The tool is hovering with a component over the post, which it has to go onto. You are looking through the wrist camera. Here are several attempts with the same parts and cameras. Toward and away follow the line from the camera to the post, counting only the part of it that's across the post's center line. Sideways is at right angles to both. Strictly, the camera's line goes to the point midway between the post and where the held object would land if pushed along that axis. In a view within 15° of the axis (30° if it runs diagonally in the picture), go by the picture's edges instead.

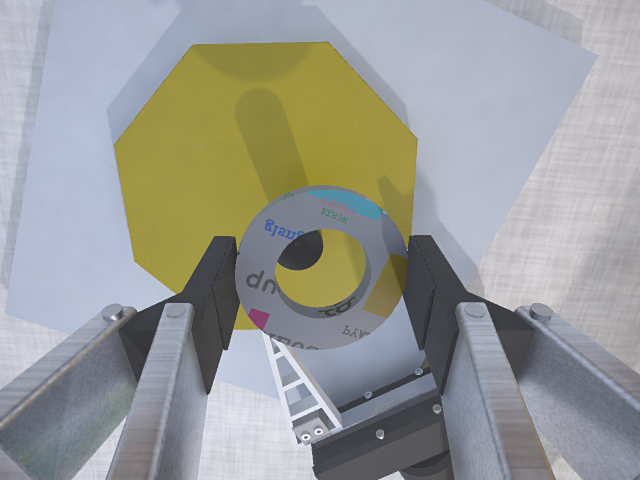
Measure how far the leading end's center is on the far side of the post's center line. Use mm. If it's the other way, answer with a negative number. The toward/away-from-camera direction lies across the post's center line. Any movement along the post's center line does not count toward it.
-3
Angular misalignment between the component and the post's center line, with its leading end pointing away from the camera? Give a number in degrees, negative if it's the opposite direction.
0
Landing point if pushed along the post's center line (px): [318, 239]

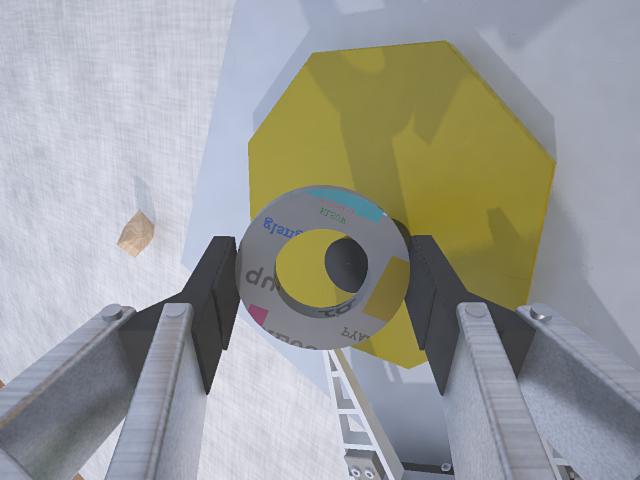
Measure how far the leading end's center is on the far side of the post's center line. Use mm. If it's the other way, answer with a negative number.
-3
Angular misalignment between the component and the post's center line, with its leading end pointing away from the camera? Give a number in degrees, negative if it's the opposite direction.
27
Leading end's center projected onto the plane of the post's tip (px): [347, 251]

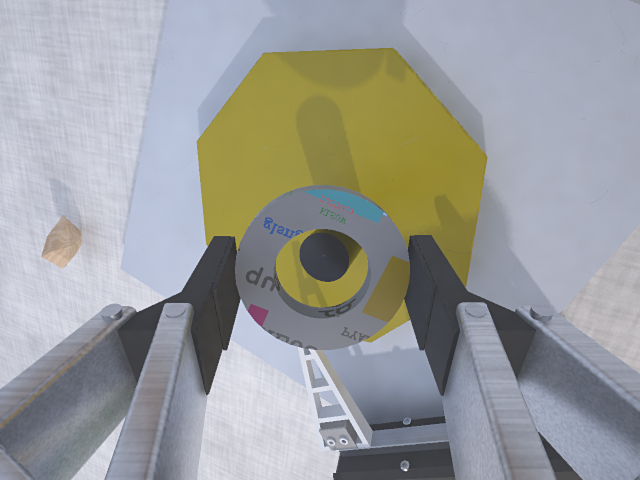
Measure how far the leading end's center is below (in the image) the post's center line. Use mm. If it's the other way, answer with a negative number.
-8
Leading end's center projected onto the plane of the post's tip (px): [342, 241]

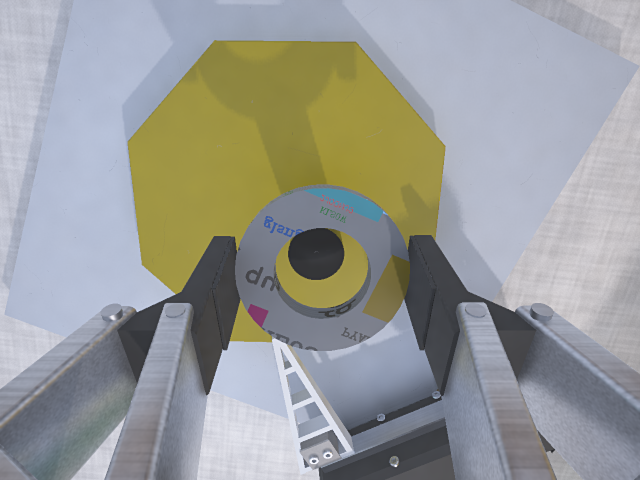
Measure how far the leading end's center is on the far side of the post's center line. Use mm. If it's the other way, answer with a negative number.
-2
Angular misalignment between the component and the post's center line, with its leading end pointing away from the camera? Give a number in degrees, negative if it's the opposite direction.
0
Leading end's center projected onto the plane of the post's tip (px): [321, 250]

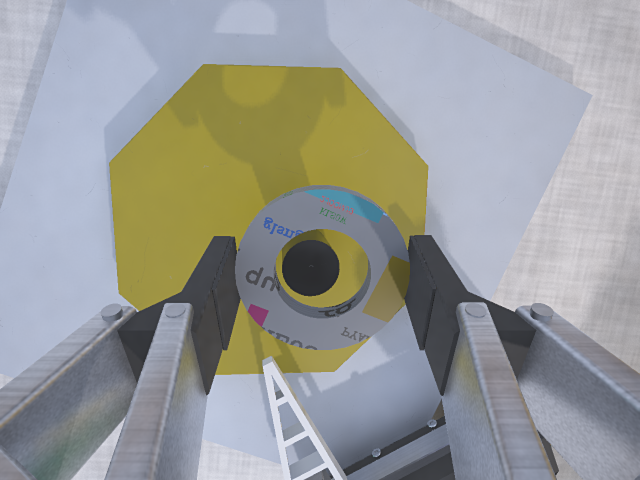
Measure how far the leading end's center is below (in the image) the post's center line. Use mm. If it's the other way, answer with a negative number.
-4
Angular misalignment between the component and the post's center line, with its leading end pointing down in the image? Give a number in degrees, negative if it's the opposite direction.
-9
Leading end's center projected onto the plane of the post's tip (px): [318, 258]

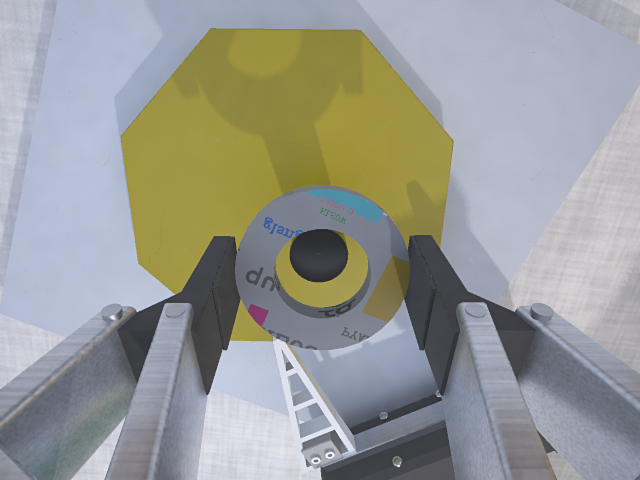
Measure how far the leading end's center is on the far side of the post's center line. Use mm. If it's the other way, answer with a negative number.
-1
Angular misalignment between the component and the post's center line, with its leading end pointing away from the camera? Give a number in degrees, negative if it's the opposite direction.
0
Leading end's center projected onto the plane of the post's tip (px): [321, 254]

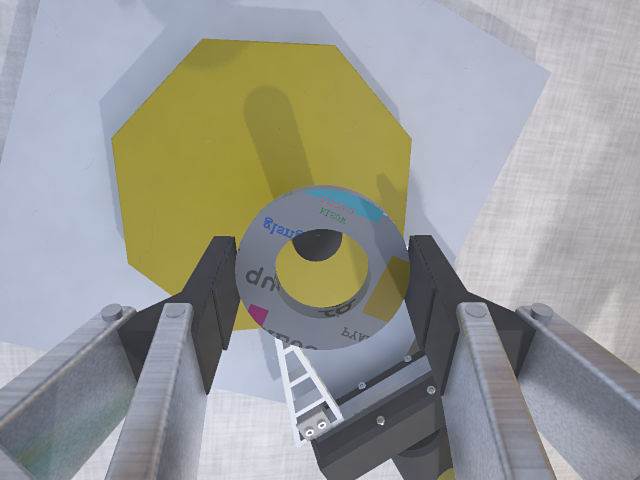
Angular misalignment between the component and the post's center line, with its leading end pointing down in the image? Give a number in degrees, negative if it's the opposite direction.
-2
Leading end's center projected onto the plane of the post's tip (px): [304, 238]

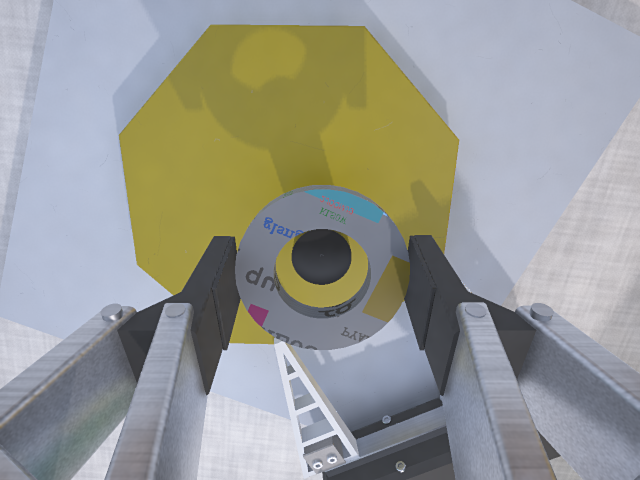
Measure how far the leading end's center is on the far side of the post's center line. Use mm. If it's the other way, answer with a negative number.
0
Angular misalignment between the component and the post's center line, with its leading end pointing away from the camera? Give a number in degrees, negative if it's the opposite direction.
0
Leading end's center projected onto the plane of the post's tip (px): [321, 257]
